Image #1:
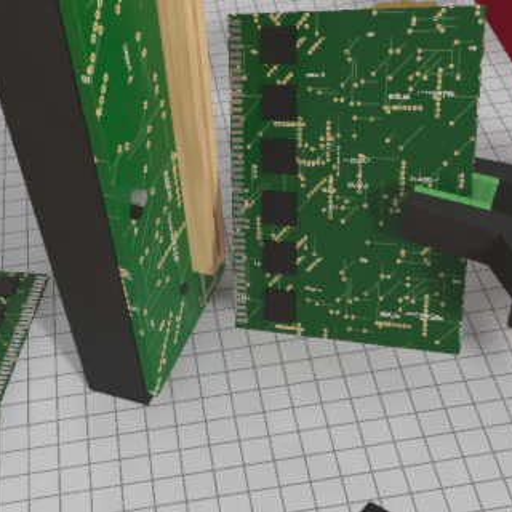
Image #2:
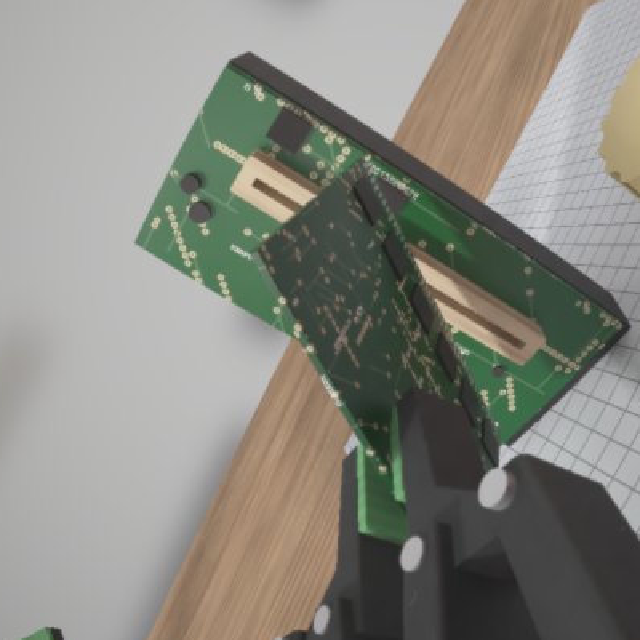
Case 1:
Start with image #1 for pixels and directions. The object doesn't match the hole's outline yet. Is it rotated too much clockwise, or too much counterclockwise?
It's rotated too much clockwise.
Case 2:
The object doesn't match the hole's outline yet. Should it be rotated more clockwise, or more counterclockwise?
It should be rotated more counterclockwise.
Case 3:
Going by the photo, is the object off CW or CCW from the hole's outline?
It's off 28.9° CW.
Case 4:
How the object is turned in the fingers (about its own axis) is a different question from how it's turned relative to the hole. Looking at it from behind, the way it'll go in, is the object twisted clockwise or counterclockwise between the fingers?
clockwise
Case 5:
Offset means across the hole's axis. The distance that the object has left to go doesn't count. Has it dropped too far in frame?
Yes
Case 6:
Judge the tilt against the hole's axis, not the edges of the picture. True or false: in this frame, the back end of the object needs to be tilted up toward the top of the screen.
False
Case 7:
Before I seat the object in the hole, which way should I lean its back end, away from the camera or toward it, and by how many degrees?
Away from the camera, by 7.3 degrees.
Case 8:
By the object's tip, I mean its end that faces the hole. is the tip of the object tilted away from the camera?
yes
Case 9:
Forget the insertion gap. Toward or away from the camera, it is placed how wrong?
Too far away from the camera
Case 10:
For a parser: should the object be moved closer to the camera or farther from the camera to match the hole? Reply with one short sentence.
It should be moved closer to the camera.
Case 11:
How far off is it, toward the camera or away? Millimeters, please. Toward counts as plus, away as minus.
-7.5 mm
